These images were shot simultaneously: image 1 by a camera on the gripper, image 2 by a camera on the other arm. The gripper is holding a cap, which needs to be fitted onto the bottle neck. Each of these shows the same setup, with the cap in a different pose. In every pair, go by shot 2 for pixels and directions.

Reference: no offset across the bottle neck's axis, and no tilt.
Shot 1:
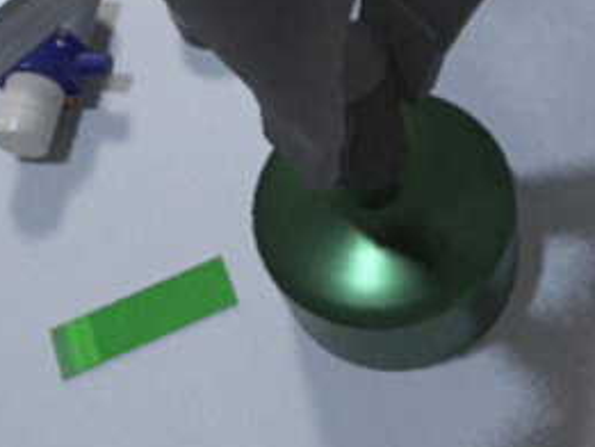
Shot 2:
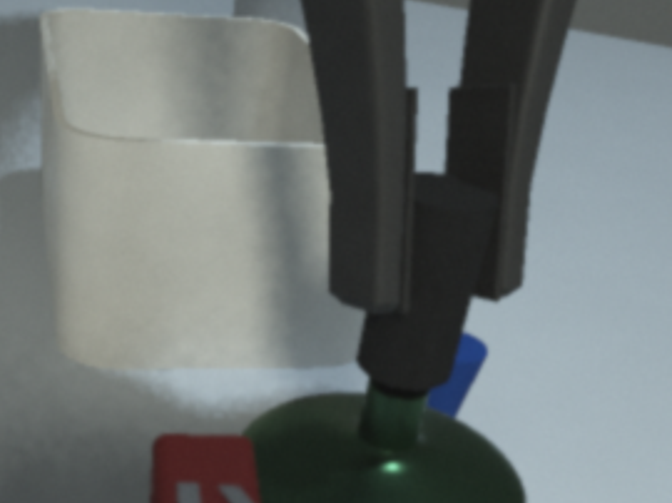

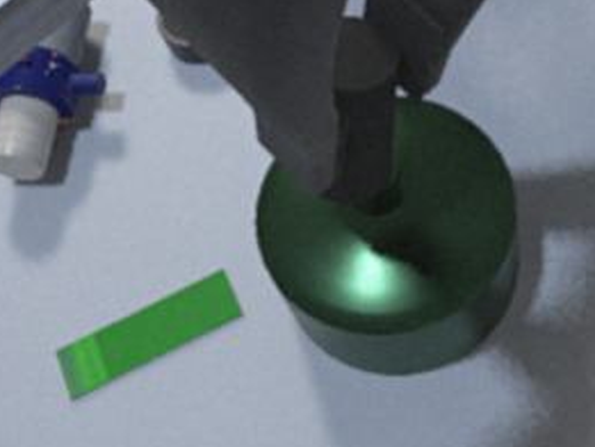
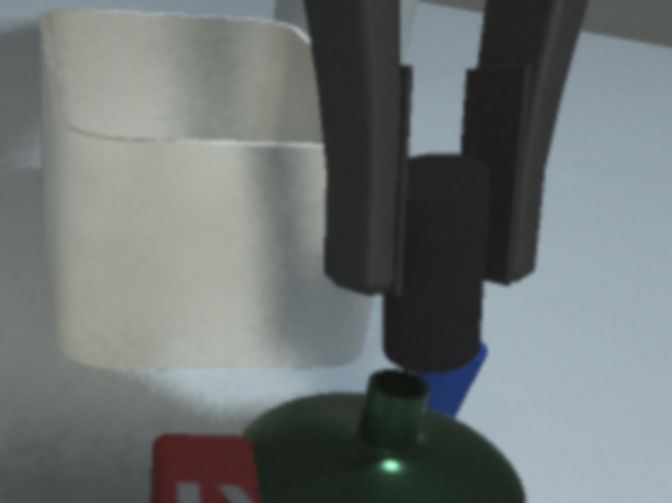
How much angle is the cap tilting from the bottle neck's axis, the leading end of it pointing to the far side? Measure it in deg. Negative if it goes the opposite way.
8
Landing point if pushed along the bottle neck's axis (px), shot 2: (422, 380)
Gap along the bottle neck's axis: 0.7 cm

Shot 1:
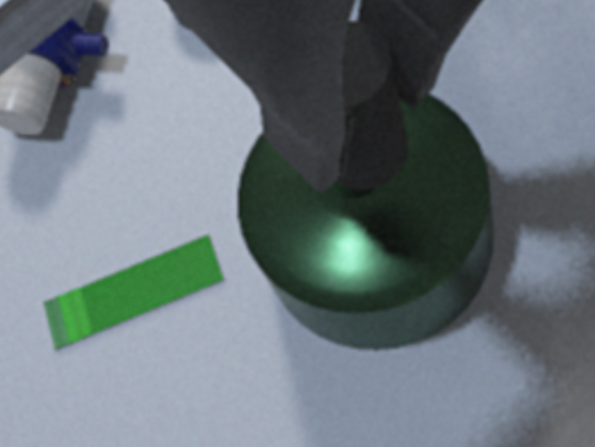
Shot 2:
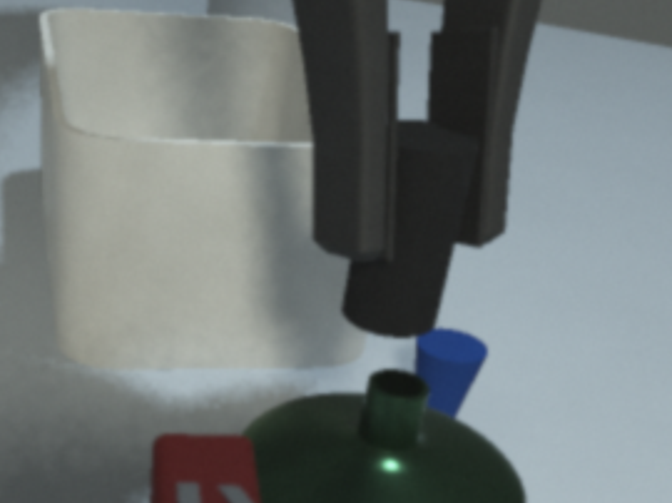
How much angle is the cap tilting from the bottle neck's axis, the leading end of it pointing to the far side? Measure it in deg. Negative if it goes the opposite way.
1
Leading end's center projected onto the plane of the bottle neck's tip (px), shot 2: (377, 365)
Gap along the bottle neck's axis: 1.0 cm

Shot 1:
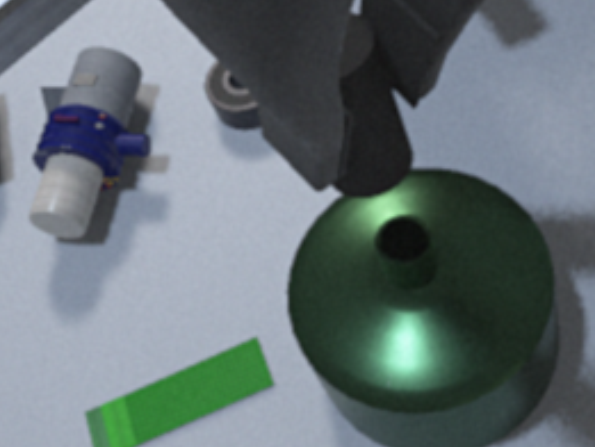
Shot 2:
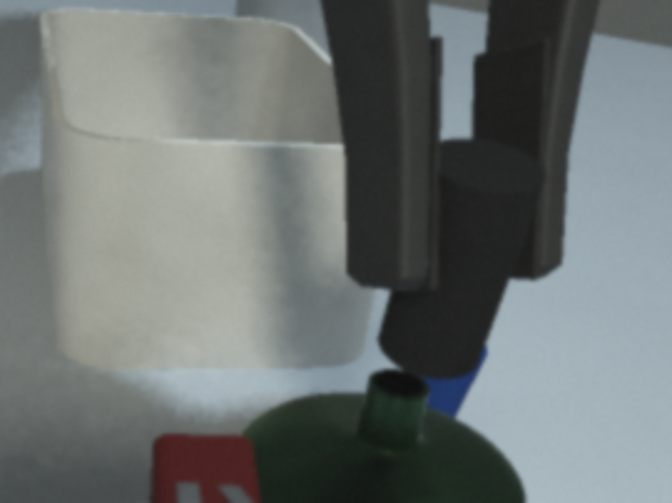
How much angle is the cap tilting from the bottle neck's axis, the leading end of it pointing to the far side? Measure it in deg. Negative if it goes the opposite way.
7
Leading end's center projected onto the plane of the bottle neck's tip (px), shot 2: (411, 415)
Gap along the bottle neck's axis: 1.3 cm

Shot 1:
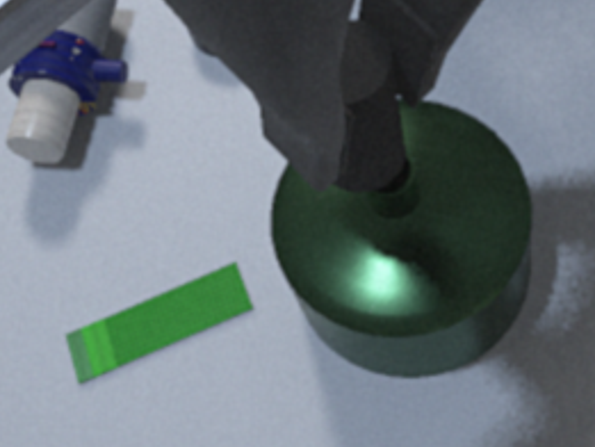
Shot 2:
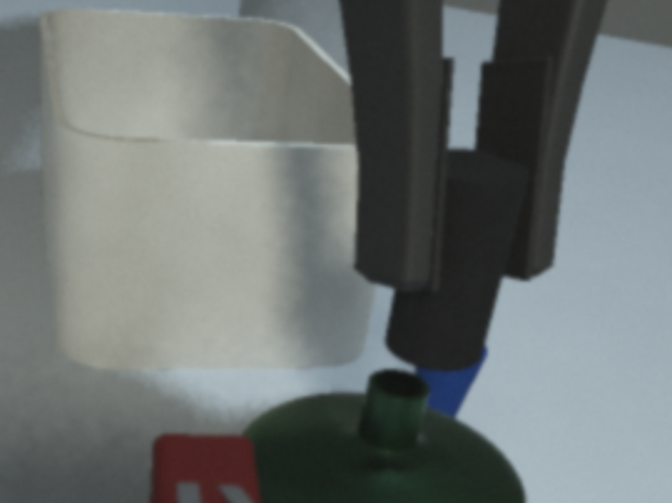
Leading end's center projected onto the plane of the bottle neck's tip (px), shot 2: (422, 388)
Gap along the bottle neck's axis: 0.8 cm
